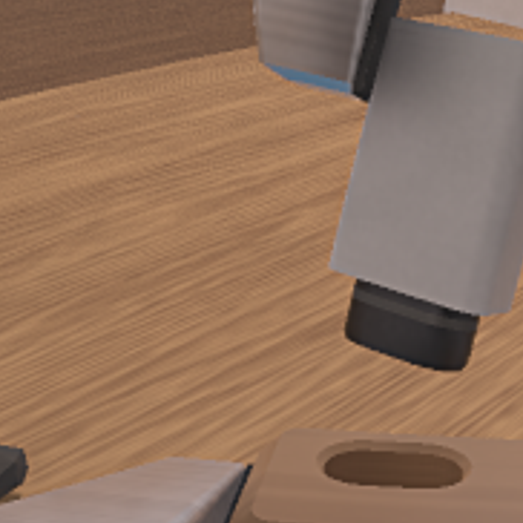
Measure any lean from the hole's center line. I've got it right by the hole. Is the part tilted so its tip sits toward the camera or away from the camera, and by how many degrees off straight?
Tip toward the camera, 8°
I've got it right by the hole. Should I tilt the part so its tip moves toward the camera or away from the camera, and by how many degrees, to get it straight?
Tip away from the camera, 8°
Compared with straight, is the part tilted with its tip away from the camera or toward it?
It's tilted with its tip toward the camera.
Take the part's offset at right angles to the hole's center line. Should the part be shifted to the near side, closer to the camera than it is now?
Yes
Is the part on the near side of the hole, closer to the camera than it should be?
No
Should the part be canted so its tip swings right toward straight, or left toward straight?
Right
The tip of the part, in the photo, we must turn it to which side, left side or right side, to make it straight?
right
